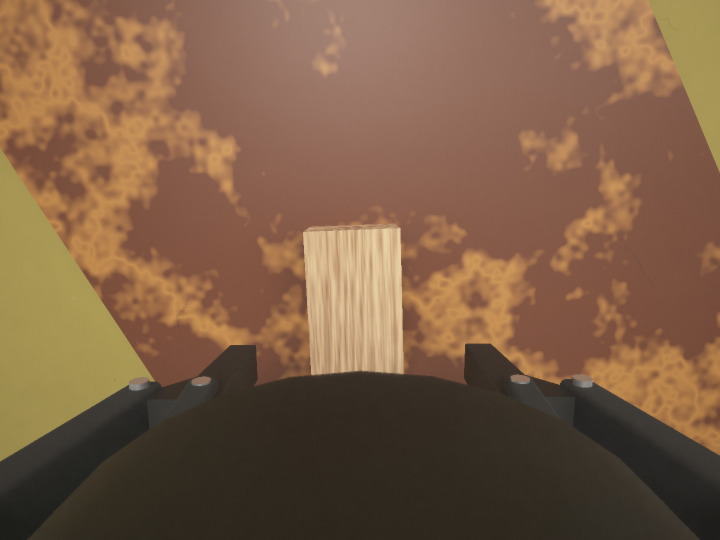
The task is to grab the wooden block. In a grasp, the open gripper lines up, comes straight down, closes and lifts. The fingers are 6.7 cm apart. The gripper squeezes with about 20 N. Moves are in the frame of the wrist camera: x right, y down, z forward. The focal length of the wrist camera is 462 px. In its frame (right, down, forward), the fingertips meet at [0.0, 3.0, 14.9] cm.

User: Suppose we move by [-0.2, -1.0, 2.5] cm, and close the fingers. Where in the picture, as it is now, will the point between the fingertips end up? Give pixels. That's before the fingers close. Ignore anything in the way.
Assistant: [354, 323]

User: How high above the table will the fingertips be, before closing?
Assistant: 1.6 cm

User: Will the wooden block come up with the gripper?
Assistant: Yes

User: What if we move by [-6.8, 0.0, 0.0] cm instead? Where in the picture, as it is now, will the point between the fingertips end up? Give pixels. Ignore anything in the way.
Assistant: [151, 362]
